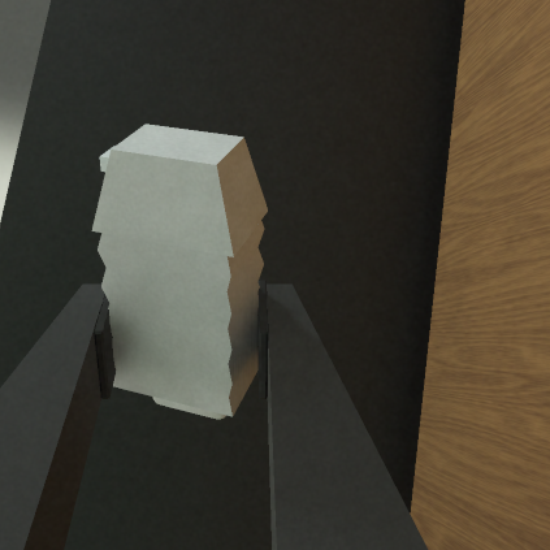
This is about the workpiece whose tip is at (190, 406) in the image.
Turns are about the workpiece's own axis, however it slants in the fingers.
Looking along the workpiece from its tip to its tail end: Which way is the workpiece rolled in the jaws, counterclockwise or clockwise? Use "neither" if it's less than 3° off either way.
Counterclockwise
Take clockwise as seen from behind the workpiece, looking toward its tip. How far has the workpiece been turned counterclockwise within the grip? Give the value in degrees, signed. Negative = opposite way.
-20
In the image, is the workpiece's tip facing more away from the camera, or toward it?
Away
